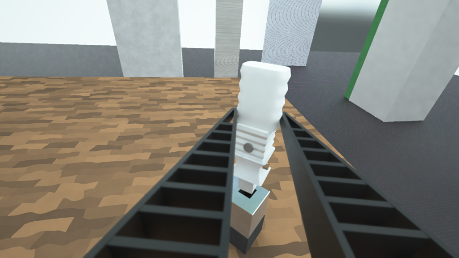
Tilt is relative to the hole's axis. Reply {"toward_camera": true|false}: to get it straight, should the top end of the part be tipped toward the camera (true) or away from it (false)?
{"toward_camera": true}
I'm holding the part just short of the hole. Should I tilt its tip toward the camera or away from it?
Away from the camera.
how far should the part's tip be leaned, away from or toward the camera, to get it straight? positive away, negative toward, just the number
+2°
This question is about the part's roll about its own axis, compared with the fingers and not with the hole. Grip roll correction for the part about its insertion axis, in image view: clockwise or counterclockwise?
counterclockwise
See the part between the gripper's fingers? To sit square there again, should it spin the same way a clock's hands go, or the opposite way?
It should spin the opposite way to a clock's hands, by 24°.
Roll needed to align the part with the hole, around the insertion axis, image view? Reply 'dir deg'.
cw 9
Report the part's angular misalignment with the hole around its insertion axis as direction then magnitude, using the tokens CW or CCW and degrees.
CCW 9
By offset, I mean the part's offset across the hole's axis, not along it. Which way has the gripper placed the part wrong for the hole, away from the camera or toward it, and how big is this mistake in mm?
Toward the camera, 15.3 mm.
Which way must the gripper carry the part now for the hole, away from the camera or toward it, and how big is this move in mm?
Away from the camera, 15.3 mm.
